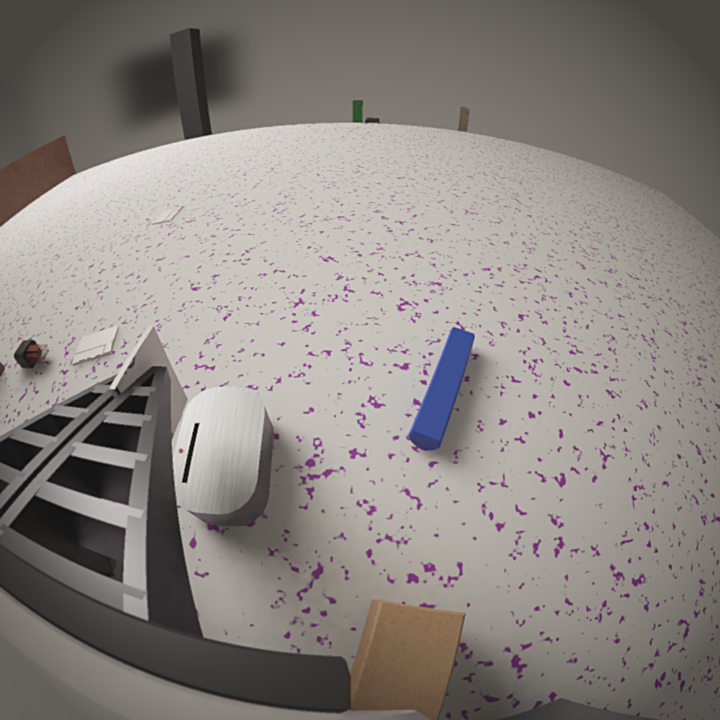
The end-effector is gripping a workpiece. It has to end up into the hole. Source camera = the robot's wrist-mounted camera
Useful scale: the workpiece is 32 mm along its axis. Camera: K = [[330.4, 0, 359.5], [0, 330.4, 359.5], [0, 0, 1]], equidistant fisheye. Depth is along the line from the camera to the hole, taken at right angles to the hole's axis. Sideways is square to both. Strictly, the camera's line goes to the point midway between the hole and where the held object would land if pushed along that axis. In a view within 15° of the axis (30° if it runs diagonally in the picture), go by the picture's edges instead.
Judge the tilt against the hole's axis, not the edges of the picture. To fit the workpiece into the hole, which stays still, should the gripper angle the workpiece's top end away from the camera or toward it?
Angle the top end 2 degrees toward the camera.
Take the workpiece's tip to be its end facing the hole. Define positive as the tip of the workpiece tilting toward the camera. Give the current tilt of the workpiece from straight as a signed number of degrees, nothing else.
2
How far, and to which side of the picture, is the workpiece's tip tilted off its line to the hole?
5° to the left
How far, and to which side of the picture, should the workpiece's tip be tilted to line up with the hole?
5° to the right
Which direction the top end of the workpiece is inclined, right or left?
It is inclined to the right.
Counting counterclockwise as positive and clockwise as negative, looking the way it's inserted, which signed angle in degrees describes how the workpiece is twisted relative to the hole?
-3°
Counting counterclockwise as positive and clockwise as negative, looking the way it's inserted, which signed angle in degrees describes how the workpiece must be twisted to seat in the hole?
3°
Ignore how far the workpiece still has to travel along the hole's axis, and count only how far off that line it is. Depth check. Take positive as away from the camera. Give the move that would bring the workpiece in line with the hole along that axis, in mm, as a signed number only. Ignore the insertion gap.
-0.9
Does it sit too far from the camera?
Yes.
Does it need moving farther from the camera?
No.
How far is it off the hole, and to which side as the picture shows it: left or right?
1.1 mm to the right
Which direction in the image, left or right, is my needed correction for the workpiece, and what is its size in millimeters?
Left, 1.1 mm
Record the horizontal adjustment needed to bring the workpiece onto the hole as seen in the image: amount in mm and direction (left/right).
1.1 mm left
